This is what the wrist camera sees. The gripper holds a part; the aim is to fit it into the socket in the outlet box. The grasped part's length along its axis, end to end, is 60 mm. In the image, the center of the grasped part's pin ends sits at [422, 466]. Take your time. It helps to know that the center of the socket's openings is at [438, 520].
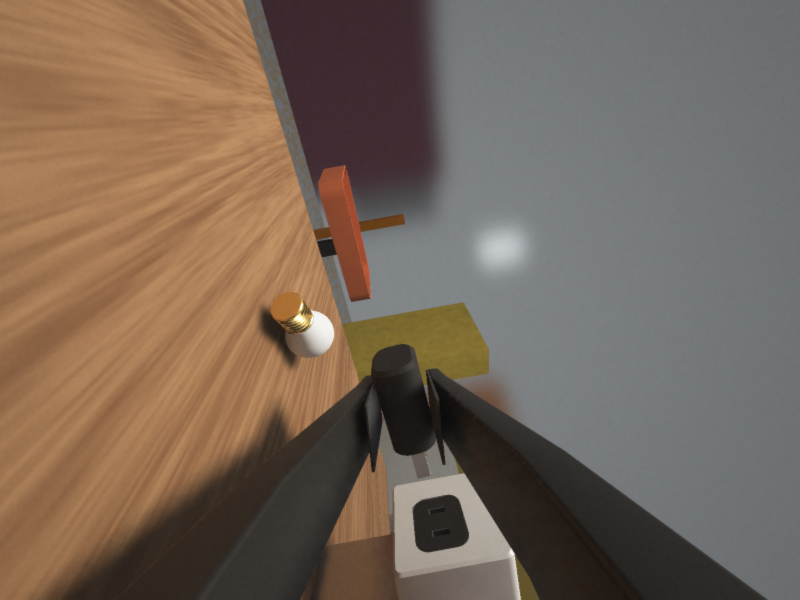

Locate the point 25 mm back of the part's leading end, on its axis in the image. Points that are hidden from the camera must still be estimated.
[410, 423]

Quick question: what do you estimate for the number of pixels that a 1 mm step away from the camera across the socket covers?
1.7

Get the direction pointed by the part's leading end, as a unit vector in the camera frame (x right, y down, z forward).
[0.24, 0.94, 0.25]

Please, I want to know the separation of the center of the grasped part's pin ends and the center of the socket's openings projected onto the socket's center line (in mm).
25.2 mm

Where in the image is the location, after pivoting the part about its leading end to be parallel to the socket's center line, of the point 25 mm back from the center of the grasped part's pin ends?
[414, 419]

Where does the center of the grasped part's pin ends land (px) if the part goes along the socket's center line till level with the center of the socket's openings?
[431, 512]

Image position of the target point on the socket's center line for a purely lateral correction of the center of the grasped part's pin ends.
[430, 473]

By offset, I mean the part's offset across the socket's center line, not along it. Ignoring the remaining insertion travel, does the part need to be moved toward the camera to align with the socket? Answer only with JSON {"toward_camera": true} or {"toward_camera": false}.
{"toward_camera": true}

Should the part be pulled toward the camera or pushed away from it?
pulled

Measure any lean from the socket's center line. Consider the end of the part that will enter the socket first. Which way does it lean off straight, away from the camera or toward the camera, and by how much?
Away from the camera, 7°

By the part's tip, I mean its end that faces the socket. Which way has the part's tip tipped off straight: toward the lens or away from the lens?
Away from the lens, by 7°.

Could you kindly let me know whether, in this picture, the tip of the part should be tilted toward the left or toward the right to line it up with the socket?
The tip should be tilted toward the left.
